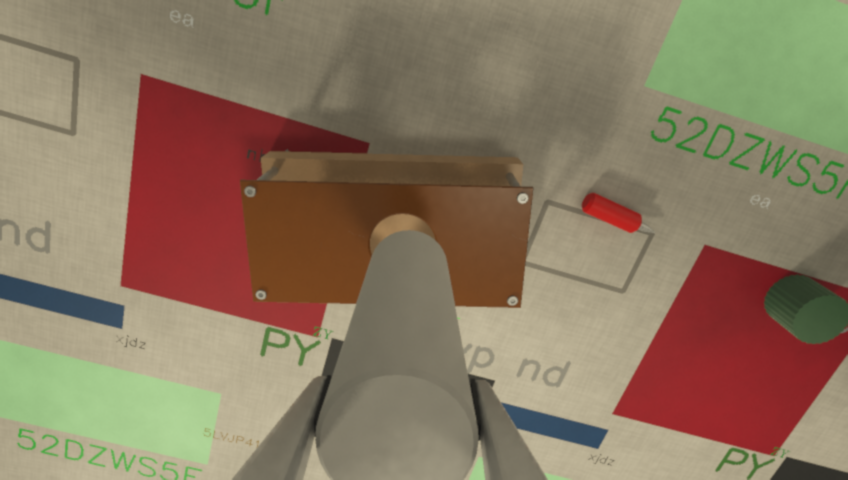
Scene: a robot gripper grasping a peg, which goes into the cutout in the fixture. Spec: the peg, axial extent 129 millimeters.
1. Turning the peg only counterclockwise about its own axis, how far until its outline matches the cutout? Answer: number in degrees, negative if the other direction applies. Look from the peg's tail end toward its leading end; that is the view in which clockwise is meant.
0
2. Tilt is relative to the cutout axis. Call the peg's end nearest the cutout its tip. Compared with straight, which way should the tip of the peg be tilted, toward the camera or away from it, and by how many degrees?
Toward the camera, 8°
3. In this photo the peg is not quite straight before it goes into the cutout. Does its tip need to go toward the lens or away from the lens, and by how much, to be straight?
Toward the lens, 8°
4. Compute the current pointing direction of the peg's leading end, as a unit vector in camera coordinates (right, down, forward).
[-0.01, -0.24, 0.97]
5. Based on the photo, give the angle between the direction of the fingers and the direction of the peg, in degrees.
8 deg
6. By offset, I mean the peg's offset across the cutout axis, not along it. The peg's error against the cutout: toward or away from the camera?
Toward
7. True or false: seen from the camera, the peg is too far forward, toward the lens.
True
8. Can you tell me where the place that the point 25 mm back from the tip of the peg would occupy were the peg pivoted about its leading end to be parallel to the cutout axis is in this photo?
(406, 292)
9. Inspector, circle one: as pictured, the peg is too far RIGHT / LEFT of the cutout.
Right
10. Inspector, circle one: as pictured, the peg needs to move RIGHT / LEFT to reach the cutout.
Left
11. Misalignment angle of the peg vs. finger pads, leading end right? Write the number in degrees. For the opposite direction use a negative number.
-1
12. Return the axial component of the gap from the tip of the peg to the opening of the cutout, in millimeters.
47 mm
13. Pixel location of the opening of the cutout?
(402, 246)
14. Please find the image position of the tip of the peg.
(408, 267)
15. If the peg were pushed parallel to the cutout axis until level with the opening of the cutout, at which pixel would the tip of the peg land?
(411, 231)
